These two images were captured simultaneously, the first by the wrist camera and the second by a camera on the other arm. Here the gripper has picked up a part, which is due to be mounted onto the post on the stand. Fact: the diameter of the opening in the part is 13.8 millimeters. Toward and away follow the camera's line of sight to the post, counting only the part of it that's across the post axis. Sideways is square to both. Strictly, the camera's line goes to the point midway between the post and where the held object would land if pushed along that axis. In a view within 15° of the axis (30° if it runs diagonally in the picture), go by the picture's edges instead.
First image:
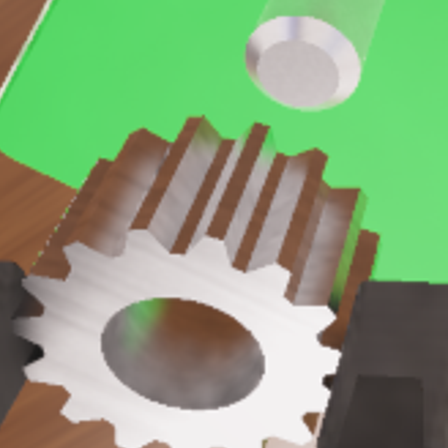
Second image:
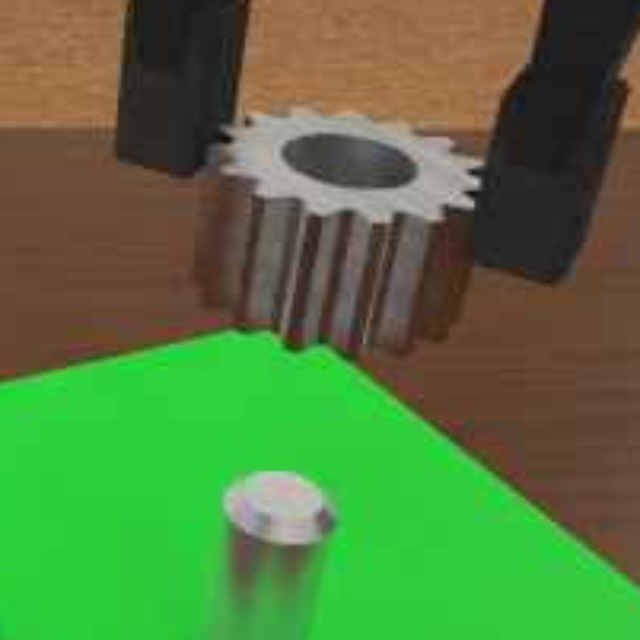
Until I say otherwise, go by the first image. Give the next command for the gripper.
It's lined up and straight, so slide it straight on.

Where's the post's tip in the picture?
(298, 74)

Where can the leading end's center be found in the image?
(232, 234)

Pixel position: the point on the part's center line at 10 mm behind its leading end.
(201, 313)

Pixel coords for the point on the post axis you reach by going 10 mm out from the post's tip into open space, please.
(277, 126)

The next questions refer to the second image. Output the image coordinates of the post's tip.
(283, 494)

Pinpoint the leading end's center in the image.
(323, 291)

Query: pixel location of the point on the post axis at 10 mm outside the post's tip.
(297, 423)

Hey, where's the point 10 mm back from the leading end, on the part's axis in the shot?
(340, 205)

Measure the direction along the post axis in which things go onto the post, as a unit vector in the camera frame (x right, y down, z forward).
[-0.08, 0.83, 0.55]

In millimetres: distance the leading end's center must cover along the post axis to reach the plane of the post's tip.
27.0 mm

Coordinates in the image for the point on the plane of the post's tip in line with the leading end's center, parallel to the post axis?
(283, 494)

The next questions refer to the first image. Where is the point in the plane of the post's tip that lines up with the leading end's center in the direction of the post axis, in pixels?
(298, 74)

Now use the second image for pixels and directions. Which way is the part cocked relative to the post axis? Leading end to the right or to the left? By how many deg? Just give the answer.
0°

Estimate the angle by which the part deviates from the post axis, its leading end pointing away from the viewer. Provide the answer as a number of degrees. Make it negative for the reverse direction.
0
